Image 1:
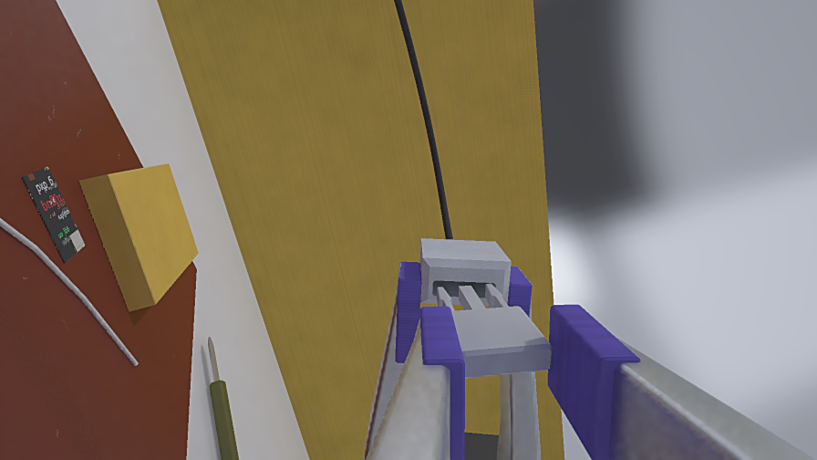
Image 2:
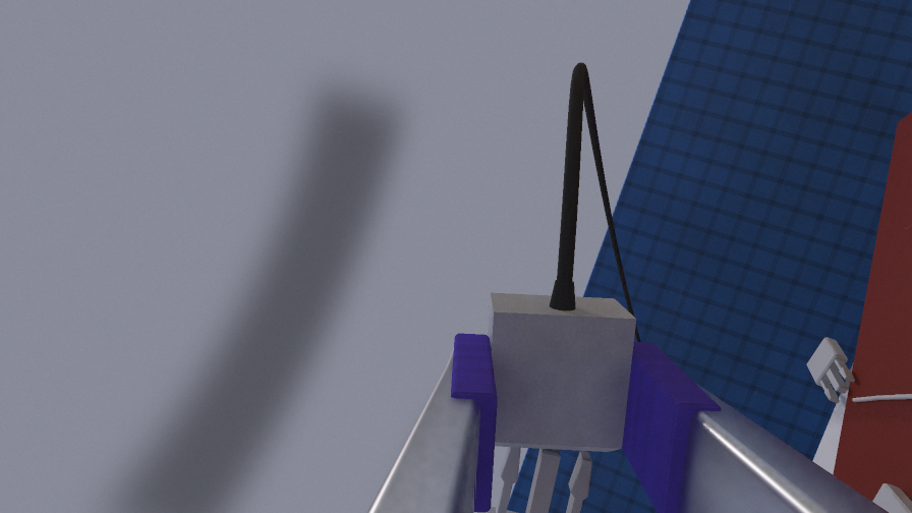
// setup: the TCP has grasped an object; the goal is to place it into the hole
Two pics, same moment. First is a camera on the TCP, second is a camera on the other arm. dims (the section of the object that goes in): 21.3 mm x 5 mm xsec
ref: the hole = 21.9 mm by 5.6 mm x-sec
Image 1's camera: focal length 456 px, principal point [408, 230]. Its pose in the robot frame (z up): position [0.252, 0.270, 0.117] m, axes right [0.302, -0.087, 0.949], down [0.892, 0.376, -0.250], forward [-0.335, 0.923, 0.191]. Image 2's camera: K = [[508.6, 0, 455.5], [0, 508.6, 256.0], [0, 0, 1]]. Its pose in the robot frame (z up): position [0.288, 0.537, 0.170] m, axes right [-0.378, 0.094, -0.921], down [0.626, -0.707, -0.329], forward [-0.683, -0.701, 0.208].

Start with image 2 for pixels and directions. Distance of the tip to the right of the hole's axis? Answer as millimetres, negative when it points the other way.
0.2

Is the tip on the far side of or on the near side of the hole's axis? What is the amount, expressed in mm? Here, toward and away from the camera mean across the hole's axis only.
near side, 0.2 mm

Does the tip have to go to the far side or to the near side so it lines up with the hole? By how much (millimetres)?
far side, 0.2 mm

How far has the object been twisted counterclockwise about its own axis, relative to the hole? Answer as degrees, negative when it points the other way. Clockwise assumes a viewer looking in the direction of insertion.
3

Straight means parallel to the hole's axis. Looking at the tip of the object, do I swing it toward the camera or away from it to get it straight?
Toward

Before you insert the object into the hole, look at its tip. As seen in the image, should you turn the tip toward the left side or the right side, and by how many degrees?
The left side, 7 degrees

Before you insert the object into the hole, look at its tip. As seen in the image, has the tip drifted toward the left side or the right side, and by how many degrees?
The right side, 7 degrees
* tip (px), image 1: [464, 292]
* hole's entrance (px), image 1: [464, 289]
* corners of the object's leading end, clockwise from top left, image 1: [436, 287], [491, 283], [491, 296], [436, 300]
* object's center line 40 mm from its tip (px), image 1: [503, 357]
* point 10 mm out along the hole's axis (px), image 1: [467, 299]
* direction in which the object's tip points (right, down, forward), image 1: [-0.14, -0.29, 0.95]
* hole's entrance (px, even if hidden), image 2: [551, 439]
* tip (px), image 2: [551, 448]
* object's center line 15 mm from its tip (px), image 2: [538, 506]
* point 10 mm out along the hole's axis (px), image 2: [547, 477]
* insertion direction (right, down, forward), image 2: [0.04, -0.98, -0.18]
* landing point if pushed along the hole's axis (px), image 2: [551, 440]
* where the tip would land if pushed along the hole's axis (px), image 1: [463, 290]
